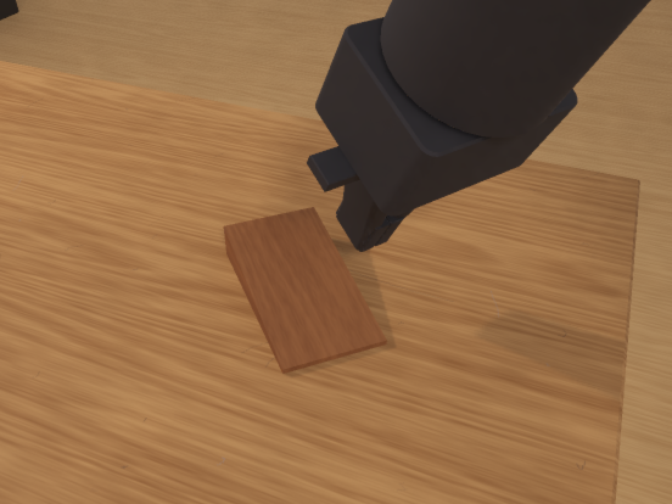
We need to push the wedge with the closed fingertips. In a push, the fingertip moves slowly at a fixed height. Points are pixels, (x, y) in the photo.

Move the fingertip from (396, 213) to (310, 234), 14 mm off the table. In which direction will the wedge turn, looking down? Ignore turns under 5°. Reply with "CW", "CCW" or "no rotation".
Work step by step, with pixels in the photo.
In the photo, it goes mostly left.
The center of mass is at (292, 272). Projected to the push's height, it's at (291, 262).
The push's line passes above the center of mass.
Pushing left, above the center of mass, turns it counterclockwise.
Answer: CCW
